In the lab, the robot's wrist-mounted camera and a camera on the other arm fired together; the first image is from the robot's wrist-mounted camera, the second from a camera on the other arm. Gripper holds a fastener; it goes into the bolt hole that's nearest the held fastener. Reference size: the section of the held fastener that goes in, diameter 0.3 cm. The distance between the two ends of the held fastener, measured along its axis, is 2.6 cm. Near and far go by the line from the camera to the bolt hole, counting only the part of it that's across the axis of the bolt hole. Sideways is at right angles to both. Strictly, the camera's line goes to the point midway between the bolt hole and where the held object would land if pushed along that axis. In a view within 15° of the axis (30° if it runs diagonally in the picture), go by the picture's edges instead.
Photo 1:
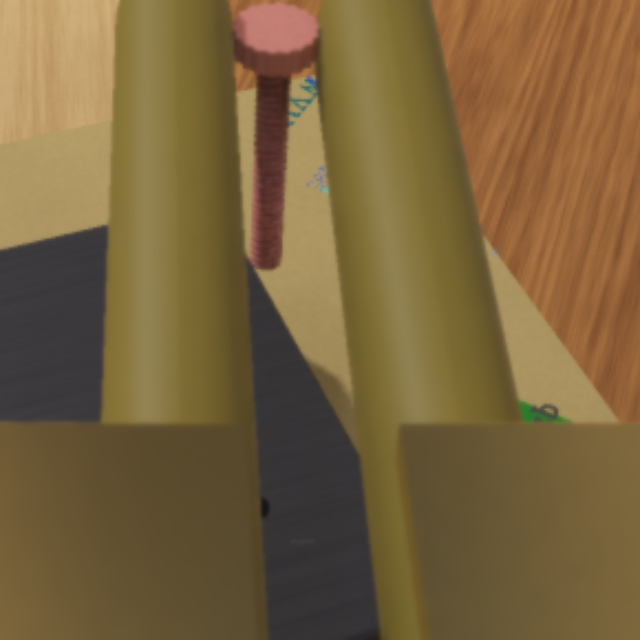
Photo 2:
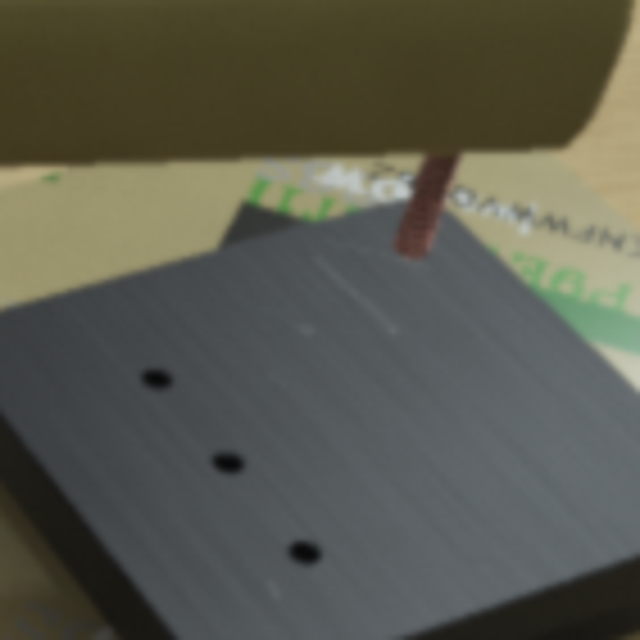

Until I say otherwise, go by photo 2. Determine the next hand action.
It's lined up and straight, so slide it straight in.
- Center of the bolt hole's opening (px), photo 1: [254, 507]
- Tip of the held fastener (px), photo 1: [265, 260]
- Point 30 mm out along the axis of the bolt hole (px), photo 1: [263, 298]
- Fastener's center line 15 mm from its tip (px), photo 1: [271, 133]
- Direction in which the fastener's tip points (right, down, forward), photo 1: [0.00, 0.82, 0.58]
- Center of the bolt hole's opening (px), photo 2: [304, 552]
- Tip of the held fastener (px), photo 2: [410, 249]
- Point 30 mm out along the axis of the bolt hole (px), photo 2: [393, 296]
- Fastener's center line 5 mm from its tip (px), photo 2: [429, 196]
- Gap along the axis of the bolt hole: 34.7 mm
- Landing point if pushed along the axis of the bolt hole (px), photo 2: [305, 552]
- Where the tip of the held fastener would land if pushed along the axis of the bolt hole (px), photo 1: [254, 507]
